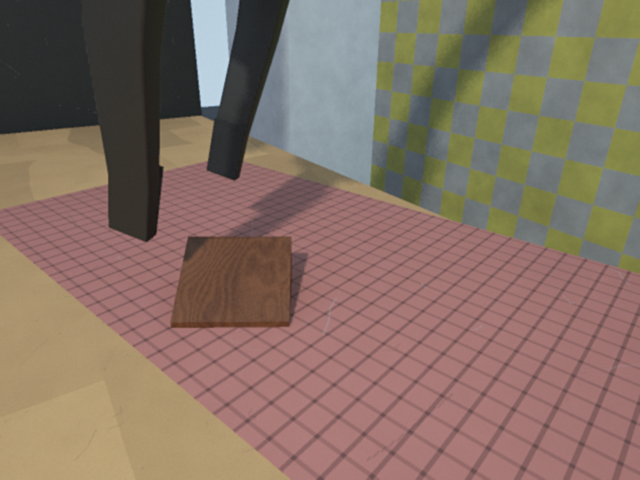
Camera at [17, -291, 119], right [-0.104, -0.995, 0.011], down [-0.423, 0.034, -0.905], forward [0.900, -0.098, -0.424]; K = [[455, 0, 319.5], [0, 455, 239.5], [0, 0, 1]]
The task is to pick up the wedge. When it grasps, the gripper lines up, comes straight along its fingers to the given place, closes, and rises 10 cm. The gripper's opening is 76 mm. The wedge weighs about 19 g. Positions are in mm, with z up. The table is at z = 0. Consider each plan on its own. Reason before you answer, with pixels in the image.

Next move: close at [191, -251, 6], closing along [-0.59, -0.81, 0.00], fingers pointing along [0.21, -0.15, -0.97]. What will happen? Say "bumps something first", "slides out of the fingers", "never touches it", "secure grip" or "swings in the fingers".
Open fingertips: [127, 285] and [254, 335]
Their height above the table: 6 mm
Way in: clear.
The fingers overlap it by 3 mm from their tips.
They meet a corner or a slope.
That's too steep for friction to hold.
Answer: slides out of the fingers

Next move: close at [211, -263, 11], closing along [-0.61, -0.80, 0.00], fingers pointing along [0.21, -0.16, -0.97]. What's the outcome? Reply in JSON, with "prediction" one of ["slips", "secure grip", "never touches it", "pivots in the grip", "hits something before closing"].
Open fingertips: [161, 257] and [281, 299]
Their height above the table: 11 mm
Way in: clear.
The fingers overlap it by 11 mm from their tips.
They meet a corner or a slope.
That's too steep for friction to hold.
Answer: {"prediction": "slips"}
